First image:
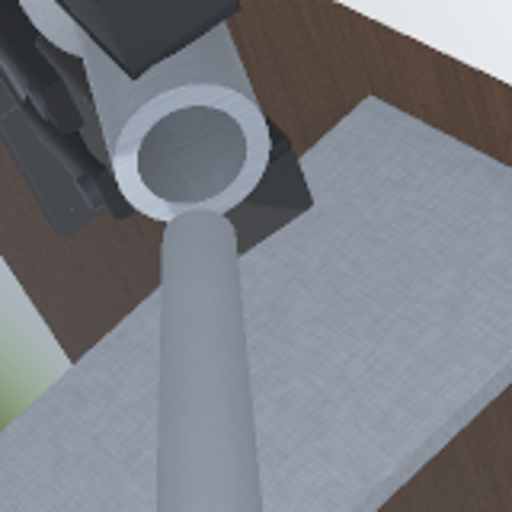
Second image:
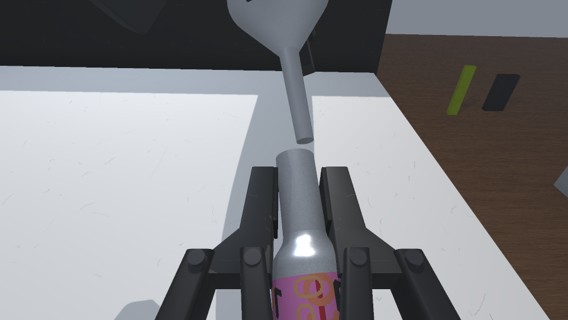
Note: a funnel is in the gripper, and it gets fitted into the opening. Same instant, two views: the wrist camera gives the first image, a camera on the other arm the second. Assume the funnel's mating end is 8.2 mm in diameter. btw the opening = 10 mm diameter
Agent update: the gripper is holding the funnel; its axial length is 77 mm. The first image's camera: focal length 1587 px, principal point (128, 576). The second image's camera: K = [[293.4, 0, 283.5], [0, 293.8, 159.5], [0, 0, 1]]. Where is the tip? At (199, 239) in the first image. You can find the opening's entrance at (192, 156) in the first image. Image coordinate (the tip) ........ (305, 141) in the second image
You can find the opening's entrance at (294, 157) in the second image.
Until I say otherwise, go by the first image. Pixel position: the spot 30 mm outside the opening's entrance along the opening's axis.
(265, 371)

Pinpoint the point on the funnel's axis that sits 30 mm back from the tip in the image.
(208, 474)

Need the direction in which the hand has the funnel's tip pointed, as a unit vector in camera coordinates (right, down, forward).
[0.01, -0.74, 0.67]

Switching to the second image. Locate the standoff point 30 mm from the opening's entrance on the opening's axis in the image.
(286, 94)

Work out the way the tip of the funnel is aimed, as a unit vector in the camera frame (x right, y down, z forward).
[0.15, 0.94, -0.31]

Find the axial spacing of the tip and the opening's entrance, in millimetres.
6 mm

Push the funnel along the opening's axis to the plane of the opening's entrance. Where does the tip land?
(307, 154)

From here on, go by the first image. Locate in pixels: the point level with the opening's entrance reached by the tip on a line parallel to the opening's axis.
(187, 203)

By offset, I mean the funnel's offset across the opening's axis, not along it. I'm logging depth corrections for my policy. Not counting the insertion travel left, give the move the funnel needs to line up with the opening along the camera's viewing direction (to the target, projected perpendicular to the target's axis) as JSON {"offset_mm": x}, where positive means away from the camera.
{"offset_mm": -5}

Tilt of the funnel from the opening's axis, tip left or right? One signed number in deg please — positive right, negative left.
9.4

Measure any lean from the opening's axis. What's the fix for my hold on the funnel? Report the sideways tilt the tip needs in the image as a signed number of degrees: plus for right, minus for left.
-9.4°

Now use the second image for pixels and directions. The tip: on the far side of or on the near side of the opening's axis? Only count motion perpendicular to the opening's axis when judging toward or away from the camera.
near side
